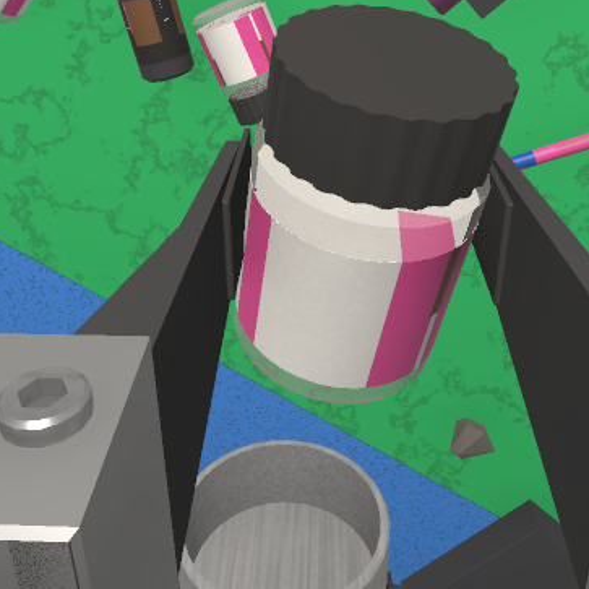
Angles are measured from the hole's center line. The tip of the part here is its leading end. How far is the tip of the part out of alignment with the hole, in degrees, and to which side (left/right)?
8 degrees, left

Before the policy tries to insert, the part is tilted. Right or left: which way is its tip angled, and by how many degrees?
Left, 8 degrees

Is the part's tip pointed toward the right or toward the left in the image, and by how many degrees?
Toward the left, 8°

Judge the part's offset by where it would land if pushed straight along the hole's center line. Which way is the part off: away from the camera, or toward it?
away

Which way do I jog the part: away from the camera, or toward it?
toward

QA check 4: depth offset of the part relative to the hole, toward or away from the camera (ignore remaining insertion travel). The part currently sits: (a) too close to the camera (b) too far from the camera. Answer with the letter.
b

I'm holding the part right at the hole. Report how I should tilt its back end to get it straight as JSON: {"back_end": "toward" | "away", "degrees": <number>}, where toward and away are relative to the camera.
{"back_end": "away", "degrees": 12}

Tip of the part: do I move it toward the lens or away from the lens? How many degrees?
Toward the lens, 12°

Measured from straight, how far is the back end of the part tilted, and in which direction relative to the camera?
12°, toward the camera

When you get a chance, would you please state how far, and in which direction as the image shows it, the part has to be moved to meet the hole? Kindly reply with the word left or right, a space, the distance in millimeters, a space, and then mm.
left 8.3 mm

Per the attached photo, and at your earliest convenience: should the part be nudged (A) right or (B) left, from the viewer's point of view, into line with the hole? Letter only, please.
B
